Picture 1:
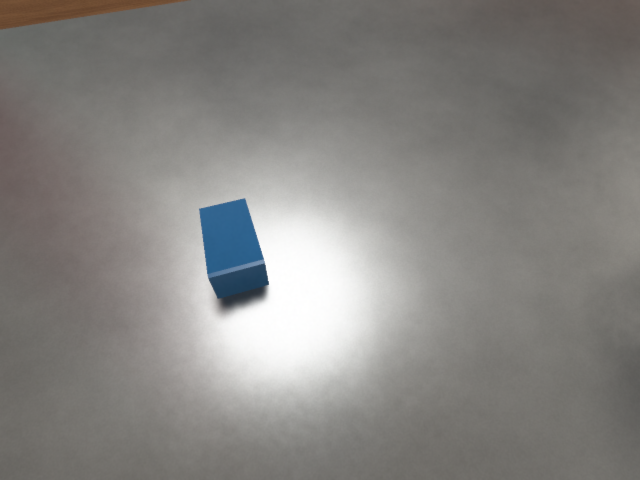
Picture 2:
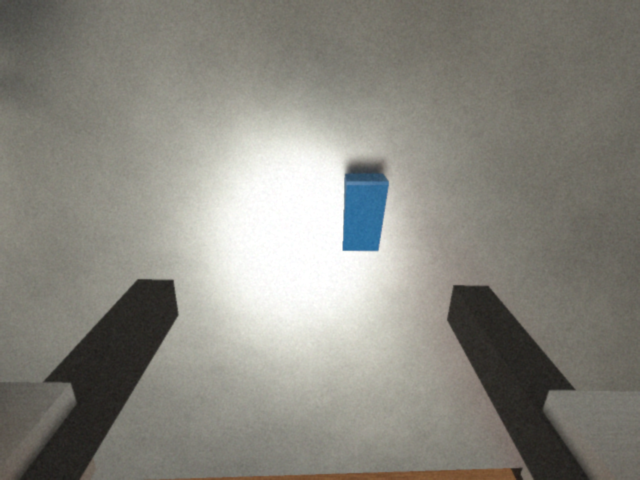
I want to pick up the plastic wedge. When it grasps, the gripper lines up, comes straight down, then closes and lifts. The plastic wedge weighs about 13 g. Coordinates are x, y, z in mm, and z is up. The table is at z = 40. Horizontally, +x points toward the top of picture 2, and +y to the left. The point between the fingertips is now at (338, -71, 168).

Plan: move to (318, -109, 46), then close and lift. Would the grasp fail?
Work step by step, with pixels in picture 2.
Open fingertips: (311, 220) and (442, 223)
Their height above the table: 6 mm
Way in: clear.
The fingers overlap it by 7 mm from their tips.
Width at the pads: 24 mm
Once gripped, the pads press on it about 5° from head-on.
Weight: about 13 g
Center of mass: (363, 207), 10 mm horizontally from the middle of where it's gripped
The pads can hold that.
Answer: No

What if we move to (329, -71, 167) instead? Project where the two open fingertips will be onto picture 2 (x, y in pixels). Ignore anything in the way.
(183, 317) and (443, 322)
